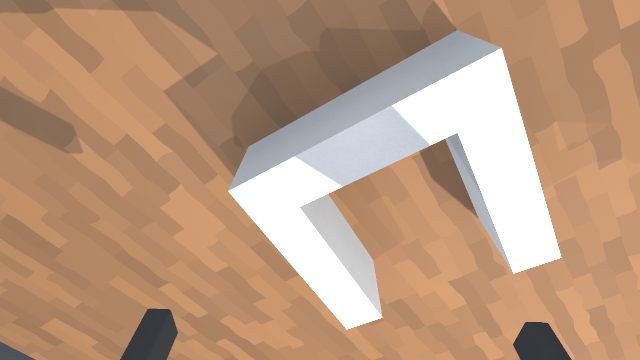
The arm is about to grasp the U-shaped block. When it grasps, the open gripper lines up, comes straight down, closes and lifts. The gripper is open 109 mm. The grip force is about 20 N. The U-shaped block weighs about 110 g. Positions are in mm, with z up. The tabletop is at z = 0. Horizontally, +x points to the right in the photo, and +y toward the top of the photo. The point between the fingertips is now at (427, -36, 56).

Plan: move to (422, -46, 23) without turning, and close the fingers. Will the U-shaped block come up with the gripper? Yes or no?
Yes

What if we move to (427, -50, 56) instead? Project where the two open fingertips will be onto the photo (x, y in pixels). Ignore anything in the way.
(184, 346) and (505, 357)

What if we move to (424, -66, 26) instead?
(209, 302) and (455, 311)

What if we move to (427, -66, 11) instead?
(226, 276) and (452, 284)
